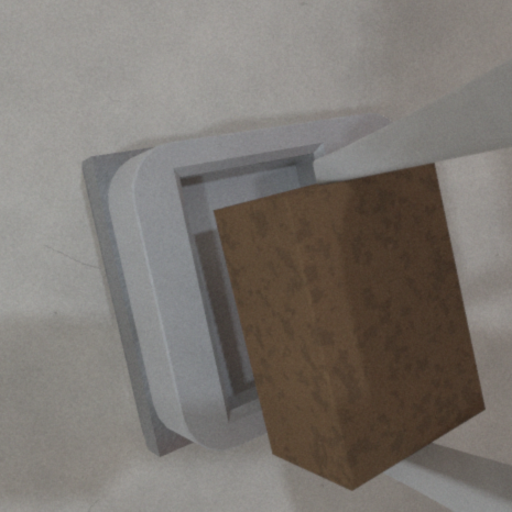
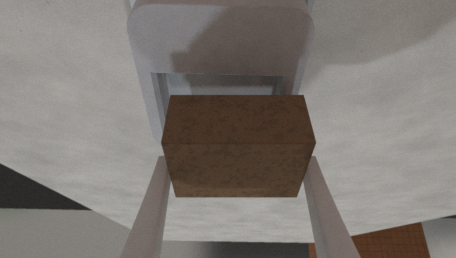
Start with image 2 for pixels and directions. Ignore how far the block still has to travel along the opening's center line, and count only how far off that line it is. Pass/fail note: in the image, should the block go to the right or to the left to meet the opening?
To the left
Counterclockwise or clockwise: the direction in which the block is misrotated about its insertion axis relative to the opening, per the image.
counterclockwise
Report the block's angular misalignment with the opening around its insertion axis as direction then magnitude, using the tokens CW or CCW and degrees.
CCW 2
